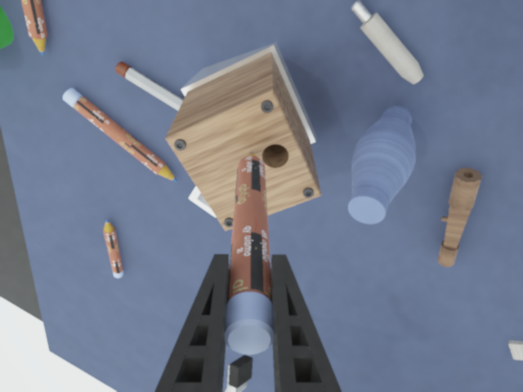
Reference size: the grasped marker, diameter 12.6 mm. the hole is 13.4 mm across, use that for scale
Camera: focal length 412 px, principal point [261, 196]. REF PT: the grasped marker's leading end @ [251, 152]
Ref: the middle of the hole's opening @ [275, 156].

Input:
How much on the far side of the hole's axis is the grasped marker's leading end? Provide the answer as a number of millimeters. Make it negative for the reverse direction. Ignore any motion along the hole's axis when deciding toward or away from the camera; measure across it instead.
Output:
-2.5
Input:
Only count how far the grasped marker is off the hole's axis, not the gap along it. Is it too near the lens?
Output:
Yes
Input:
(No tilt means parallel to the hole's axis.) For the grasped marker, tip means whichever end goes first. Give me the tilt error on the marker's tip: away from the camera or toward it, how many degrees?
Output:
Away from the camera, 4°
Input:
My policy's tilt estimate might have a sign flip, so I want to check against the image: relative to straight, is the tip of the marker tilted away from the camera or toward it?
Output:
The tip is tilted away from the camera.
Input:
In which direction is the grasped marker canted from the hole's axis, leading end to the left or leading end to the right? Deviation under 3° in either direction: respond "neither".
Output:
neither
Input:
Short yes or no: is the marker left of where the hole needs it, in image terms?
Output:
Yes
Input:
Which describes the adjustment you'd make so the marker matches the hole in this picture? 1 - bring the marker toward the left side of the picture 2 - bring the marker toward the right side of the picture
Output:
2
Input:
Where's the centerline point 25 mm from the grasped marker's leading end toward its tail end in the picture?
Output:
[251, 175]
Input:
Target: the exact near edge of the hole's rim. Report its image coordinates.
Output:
[275, 144]
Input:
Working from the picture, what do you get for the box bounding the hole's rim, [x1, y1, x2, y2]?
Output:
[261, 144, 288, 168]
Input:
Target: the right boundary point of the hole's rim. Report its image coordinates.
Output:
[288, 156]
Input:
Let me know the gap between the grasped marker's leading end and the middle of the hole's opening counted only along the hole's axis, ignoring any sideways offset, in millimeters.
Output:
1.3
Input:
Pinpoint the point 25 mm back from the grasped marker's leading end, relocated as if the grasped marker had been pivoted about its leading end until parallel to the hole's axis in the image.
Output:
[249, 178]
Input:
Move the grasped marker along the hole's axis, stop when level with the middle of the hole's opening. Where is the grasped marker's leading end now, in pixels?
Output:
[251, 151]
